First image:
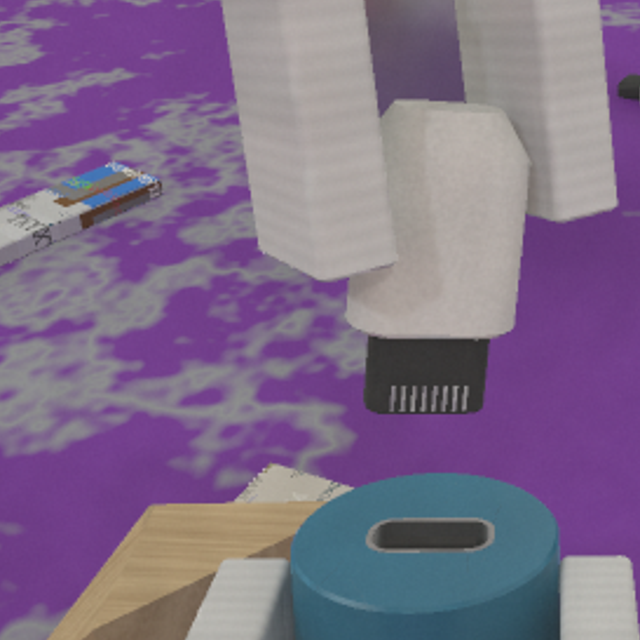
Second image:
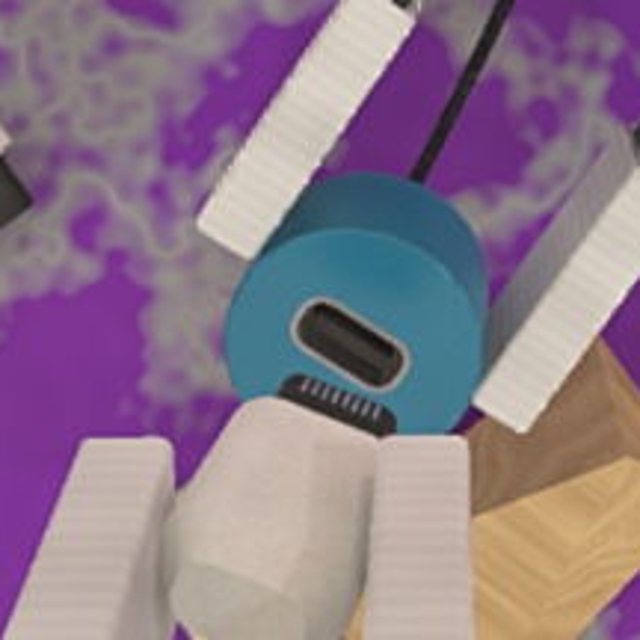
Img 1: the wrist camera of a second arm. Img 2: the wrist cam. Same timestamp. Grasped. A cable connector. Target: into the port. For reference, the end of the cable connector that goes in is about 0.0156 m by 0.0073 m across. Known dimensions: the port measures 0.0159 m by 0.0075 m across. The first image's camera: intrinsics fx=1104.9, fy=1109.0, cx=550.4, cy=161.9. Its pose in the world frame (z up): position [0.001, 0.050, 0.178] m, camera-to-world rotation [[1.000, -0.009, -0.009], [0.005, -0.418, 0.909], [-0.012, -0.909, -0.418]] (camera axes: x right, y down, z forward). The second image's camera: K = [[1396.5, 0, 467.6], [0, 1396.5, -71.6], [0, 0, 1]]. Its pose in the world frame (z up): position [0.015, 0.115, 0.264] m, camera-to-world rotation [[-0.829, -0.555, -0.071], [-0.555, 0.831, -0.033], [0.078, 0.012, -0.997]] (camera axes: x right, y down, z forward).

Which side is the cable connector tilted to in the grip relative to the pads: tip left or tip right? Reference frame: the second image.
Right
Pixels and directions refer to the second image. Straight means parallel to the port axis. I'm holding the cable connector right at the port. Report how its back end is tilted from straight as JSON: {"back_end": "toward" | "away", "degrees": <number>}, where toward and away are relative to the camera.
{"back_end": "toward", "degrees": 2}
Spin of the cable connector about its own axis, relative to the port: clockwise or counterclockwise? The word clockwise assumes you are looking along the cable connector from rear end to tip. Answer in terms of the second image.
Counterclockwise
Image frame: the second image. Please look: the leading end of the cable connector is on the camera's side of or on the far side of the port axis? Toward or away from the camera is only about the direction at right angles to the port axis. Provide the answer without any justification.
Camera's side
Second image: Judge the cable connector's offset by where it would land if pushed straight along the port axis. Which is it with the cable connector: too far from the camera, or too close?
Too close to the camera, 2 mm.
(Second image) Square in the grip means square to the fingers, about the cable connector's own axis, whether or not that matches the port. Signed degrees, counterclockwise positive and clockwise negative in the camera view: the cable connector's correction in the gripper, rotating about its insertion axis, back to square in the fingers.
19°
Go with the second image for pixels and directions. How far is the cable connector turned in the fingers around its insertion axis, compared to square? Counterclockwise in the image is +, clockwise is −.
-19°
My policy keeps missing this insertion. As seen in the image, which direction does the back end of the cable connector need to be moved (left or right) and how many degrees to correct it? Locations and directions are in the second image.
Right, 6 degrees
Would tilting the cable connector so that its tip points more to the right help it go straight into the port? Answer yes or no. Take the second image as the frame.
no
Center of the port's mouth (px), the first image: (431, 534)
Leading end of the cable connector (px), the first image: (423, 403)
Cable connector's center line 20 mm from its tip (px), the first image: (436, 256)
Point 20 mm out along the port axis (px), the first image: (426, 396)
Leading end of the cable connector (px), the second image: (337, 414)
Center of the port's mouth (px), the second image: (350, 345)
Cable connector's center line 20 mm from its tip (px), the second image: (292, 502)
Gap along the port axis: 20 mm
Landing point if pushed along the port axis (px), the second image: (358, 335)
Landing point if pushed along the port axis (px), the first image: (427, 542)
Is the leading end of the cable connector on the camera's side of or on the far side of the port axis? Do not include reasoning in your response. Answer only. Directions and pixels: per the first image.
Camera's side
